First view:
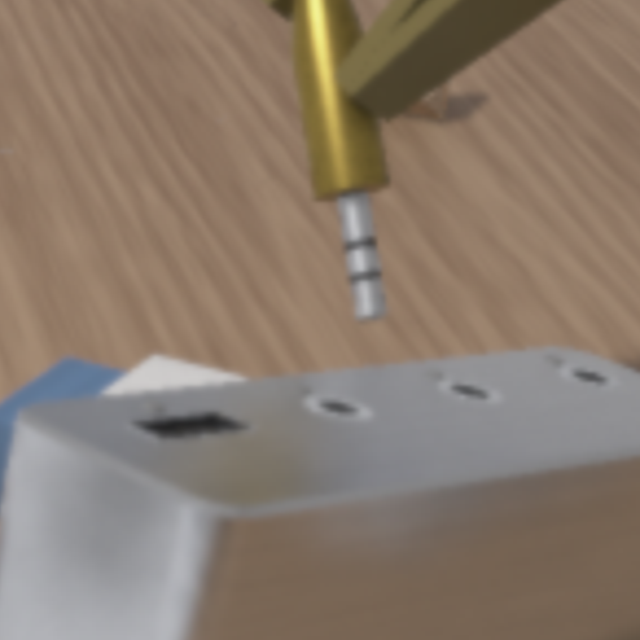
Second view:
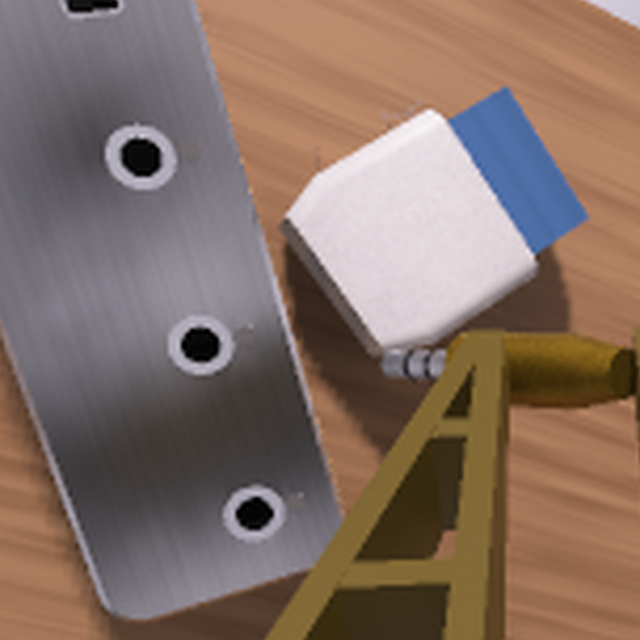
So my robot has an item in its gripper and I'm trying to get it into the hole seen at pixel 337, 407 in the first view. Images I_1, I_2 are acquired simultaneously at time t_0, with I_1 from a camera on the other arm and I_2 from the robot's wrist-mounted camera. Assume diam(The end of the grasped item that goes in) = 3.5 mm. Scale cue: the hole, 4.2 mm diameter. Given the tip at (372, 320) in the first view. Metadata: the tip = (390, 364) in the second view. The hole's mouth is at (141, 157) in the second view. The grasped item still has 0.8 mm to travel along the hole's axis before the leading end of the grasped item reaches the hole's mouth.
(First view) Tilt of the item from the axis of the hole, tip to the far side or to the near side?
near side
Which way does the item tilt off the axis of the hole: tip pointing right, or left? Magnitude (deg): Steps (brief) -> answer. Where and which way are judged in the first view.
Tip at (372, 320)
30 mm back along its center line: (328, 45)
If it were straight, that would be at (441, 41)
The difference has a component of 110.4 px left
At about 9.48 px/mm, that's 110.4 / 9.48 = 11.6 mm
Its rear end leans asin(11.6 / 30) = 23° that way, so its tip points right
Final answer: right, 23°
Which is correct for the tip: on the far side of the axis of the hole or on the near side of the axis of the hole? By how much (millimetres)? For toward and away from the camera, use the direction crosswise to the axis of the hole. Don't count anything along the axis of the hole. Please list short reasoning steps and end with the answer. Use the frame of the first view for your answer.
Tip at (372, 320), hole at (337, 407)
Gap along the axis ≈ 0.8 mm
Pushed straight in, it lands at (370, 327)
Its miss has a component of 85.2 px to the far side
Scale that way ≈ 2.47 px/mm
Offset = 85.2 / 2.47 = 34.5 mm
Final answer: far side, 34.5 mm
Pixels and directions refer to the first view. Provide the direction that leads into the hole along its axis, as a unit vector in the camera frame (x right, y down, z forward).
[-0.16, 0.88, 0.44]
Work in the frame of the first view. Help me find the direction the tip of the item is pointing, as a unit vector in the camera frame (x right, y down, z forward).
[0.17, 0.98, 0.05]
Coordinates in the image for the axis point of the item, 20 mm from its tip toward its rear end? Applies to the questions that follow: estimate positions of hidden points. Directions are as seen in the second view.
(509, 369)
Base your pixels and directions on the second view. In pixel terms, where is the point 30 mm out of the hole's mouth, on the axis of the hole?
(143, 156)
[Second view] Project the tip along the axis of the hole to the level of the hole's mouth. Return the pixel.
(389, 363)
